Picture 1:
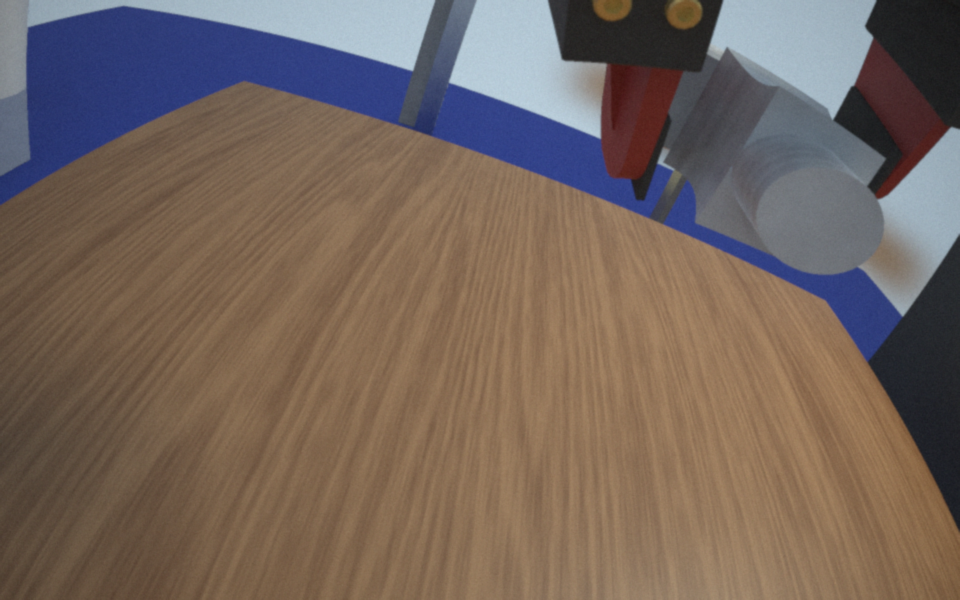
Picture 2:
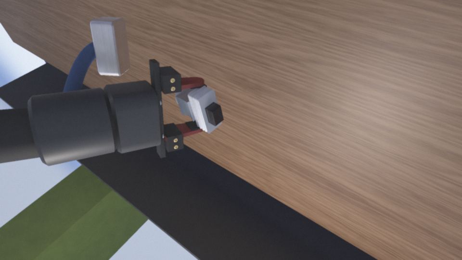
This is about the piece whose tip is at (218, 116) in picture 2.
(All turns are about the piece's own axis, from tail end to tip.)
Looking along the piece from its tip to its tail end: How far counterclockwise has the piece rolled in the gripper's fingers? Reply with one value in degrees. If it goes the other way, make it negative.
18
